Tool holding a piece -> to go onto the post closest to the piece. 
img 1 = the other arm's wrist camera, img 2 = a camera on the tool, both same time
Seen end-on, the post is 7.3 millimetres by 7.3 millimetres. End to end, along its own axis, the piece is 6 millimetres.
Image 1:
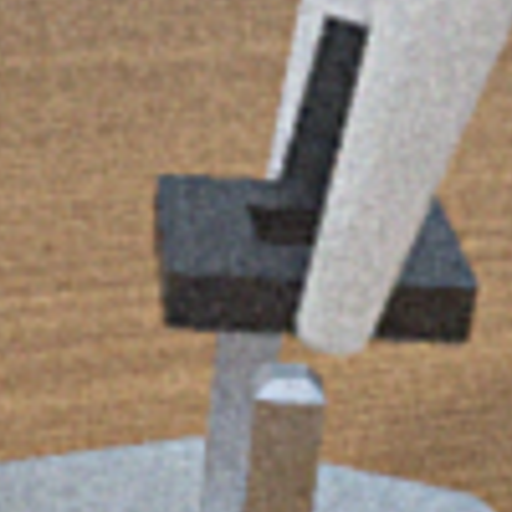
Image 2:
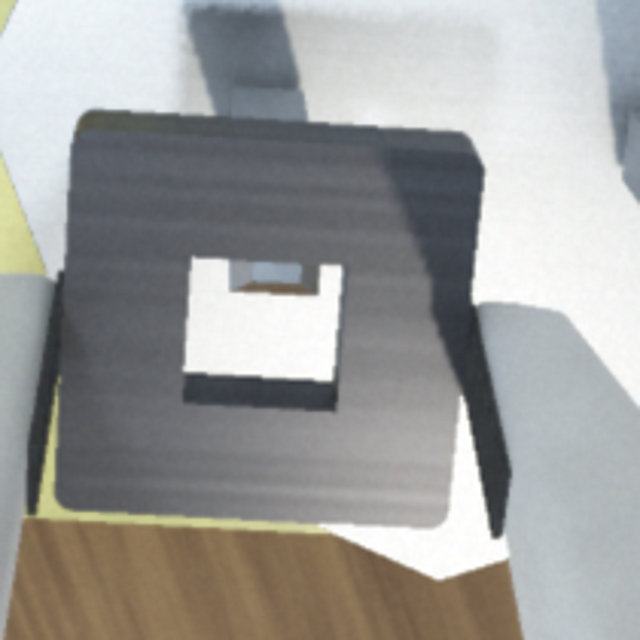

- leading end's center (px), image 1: [302, 283]
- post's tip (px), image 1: [289, 371]
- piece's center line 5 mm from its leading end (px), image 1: [307, 234]
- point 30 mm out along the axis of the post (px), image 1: [322, 80]
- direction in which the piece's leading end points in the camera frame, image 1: [-0.05, 0.88, 0.48]
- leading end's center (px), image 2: [263, 306]
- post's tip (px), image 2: [278, 259]
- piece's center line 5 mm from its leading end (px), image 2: [264, 331]
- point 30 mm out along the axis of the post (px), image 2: [293, 418]
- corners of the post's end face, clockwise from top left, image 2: [256, 235], [303, 238], [300, 283], [252, 280]
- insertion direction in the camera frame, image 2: [-0.02, -0.24, 0.97]
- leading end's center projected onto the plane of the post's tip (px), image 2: [259, 259]
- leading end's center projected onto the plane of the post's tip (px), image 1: [291, 377]
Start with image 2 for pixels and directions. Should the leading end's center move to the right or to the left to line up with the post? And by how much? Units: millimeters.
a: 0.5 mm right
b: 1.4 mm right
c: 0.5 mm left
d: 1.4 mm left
b
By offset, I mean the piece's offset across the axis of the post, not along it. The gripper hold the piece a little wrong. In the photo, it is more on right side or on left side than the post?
Left side
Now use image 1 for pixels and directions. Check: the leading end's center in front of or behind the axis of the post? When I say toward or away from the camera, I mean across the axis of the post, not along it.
in front
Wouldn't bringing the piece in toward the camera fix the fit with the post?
No
